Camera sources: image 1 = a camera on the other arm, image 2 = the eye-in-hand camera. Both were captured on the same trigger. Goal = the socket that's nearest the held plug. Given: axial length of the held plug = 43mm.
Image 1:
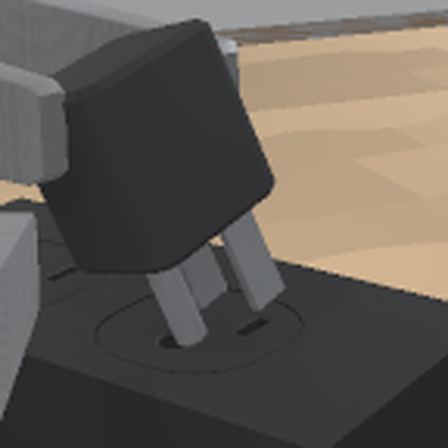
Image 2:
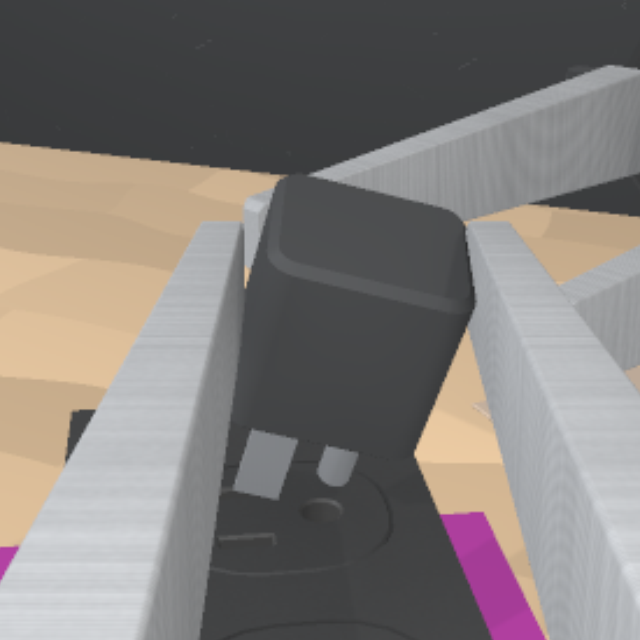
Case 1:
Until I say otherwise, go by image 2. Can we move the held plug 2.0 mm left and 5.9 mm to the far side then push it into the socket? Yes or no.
No. That move goes the wrong way. Swing the held plug's upper end 14° left and 17° to the far side, pivoting on its leading end. Roll it 8° counterclockwise, as seen from its upper end. Move the held plug 2.0 mm left and 5.9 mm to the near side. Then guide it straight in.
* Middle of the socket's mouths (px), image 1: (199, 327)
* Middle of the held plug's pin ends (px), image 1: (219, 318)
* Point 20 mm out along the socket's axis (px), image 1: (197, 204)
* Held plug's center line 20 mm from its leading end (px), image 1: (166, 201)
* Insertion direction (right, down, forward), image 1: [0.01, 0.96, 0.29]
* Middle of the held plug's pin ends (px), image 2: (293, 467)
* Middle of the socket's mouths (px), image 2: (279, 513)
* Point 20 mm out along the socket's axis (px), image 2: (278, 383)
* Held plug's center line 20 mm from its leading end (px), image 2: (328, 365)
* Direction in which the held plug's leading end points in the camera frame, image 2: [-0.26, 0.82, 0.51]
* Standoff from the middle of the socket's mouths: 3.8 mm
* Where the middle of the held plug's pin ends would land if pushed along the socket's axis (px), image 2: (293, 490)
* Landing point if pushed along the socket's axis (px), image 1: (219, 341)
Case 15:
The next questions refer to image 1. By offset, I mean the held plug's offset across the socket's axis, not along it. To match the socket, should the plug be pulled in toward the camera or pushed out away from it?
Pushed out
